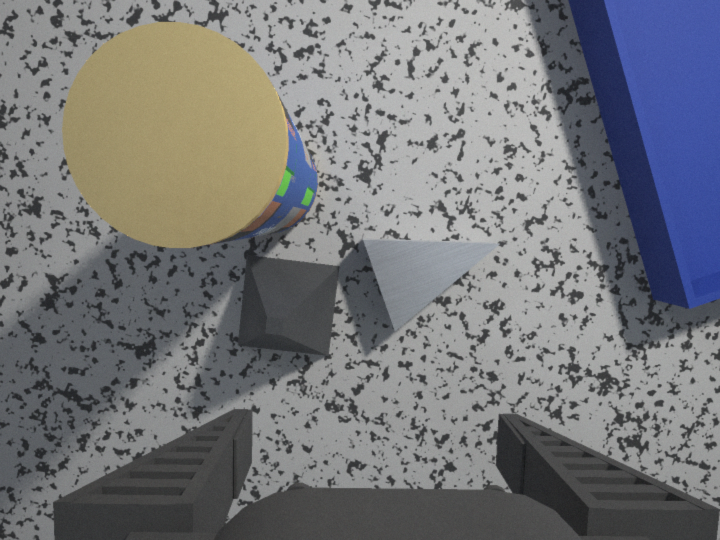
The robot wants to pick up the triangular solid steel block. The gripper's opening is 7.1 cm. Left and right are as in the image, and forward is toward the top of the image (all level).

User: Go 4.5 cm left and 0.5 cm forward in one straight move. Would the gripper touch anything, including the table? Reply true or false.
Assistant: false
